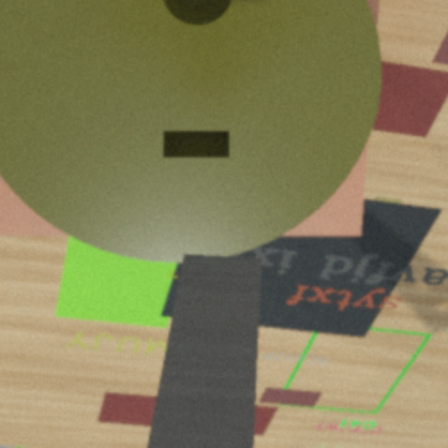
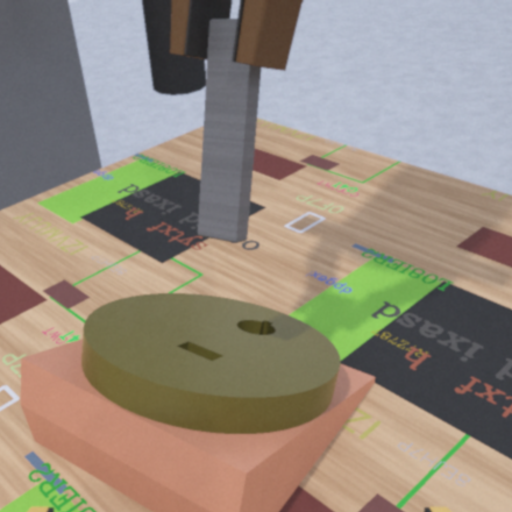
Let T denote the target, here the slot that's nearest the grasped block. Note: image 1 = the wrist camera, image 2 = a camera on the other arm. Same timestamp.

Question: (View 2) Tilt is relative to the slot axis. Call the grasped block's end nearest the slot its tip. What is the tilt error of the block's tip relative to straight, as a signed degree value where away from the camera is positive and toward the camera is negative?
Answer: -3°
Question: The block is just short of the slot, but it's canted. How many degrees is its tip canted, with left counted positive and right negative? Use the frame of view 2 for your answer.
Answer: -4°
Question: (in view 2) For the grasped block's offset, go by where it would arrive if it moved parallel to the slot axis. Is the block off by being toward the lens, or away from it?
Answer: Toward the lens, 7.4 mm.
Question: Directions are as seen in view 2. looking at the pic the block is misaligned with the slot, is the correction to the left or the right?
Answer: to the left
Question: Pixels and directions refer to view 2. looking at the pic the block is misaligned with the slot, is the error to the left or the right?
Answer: to the right
